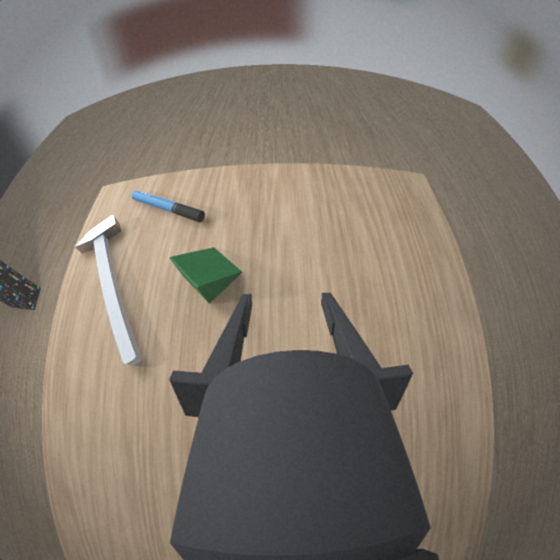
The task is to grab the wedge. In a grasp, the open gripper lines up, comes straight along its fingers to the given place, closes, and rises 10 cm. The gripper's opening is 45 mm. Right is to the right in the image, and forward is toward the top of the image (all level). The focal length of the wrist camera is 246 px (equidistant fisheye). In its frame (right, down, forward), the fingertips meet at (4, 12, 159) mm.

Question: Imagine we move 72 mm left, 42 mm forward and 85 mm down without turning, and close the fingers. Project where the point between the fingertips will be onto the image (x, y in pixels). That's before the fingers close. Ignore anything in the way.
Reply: (216, 290)

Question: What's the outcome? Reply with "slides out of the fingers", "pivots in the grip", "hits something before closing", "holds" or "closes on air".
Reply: hits something before closing
